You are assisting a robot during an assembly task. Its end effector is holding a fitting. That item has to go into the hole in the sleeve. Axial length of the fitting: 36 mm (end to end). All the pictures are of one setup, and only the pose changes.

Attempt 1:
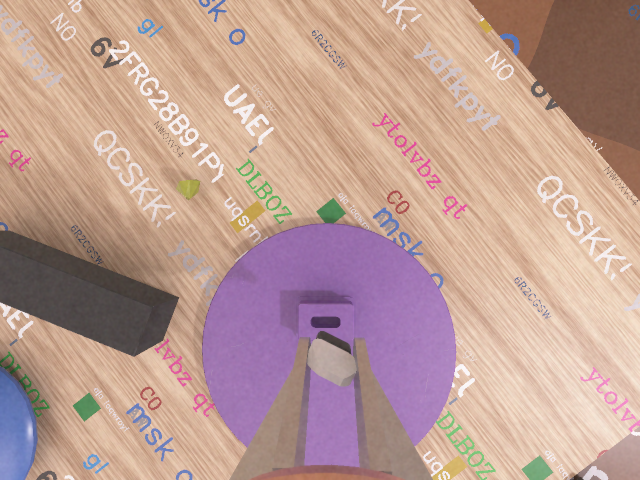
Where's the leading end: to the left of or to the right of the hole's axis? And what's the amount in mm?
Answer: Right, 4 mm

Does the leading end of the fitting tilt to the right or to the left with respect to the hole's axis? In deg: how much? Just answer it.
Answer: Right, 2°

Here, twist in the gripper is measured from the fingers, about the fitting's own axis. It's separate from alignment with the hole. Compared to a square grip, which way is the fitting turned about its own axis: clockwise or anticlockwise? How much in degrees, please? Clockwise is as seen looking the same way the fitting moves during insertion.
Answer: Clockwise, 25°

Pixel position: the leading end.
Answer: (333, 342)

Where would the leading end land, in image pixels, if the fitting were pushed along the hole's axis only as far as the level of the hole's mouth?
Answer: (333, 322)

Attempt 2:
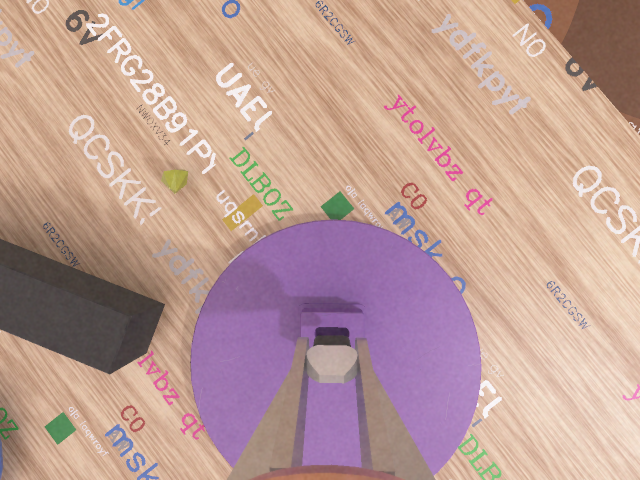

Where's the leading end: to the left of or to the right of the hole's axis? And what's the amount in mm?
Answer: 0 mm

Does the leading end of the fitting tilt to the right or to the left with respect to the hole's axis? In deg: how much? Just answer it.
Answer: 0°

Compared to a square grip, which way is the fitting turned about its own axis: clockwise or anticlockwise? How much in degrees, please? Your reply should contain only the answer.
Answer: 0°

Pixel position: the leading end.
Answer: (331, 341)

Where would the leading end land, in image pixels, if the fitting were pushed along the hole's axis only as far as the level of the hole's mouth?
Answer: (332, 333)

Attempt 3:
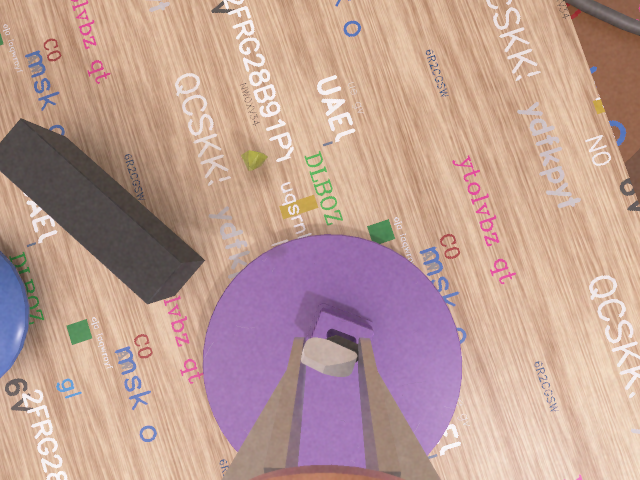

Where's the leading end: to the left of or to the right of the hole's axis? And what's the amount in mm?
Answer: Right, 3 mm

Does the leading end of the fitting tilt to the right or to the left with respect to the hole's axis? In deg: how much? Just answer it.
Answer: Right, 19°

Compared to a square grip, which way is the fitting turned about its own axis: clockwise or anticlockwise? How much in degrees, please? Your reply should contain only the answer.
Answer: Clockwise, 19°

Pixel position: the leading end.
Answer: (348, 346)

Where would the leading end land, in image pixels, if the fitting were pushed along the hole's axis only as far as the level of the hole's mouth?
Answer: (345, 327)

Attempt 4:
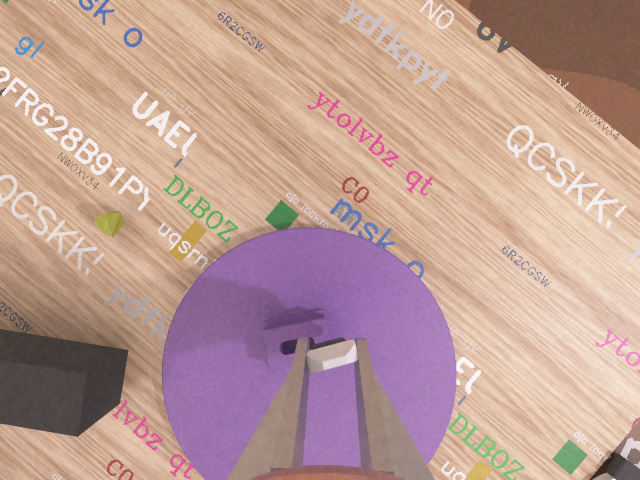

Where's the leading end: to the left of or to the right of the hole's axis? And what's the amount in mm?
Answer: Right, 13 mm

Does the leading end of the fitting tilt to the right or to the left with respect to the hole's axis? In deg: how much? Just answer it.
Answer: Left, 1°

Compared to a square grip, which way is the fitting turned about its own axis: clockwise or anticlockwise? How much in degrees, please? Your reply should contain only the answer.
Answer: Anticlockwise, 15°

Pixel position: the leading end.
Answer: (328, 346)

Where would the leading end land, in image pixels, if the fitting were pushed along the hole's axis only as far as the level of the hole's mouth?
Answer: (328, 339)

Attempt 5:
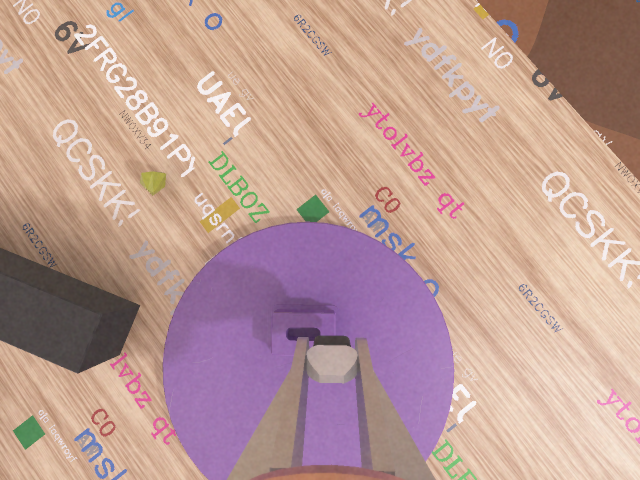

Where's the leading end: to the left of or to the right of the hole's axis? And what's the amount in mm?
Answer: Right, 13 mm

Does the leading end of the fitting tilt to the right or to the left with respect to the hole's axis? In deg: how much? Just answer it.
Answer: 0°

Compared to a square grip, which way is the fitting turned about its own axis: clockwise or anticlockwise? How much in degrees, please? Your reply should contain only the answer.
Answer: 0°

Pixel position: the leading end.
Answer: (331, 341)

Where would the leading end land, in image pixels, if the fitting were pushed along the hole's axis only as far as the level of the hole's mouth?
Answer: (331, 335)
